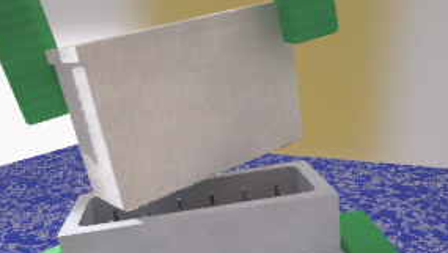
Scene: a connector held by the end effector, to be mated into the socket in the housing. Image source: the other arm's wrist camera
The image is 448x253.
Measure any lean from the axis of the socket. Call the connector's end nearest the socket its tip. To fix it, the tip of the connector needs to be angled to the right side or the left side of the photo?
It needs to be angled to the left side.
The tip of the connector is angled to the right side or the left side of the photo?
It is angled to the right side.
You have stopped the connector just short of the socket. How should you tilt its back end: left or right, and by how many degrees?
Right, 3°
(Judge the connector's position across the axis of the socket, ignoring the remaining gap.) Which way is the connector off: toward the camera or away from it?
Away from the camera, 5 mm.
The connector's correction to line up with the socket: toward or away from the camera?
Toward
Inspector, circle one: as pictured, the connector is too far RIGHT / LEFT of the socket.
Right
